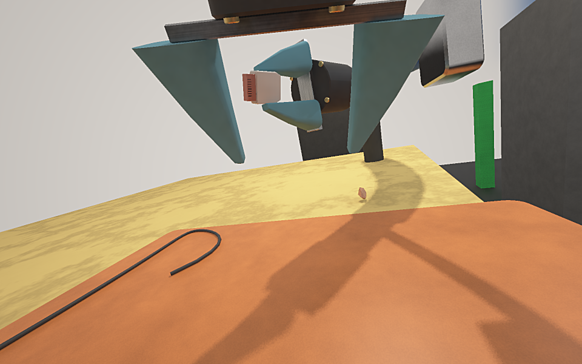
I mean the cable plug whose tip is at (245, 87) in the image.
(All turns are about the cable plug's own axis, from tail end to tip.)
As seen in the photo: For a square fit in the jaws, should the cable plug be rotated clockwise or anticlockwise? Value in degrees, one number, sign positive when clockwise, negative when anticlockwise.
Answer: -18.4
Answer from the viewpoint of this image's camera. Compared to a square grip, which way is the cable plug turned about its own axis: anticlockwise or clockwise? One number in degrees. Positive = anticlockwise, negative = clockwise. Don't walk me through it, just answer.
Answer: -18.4
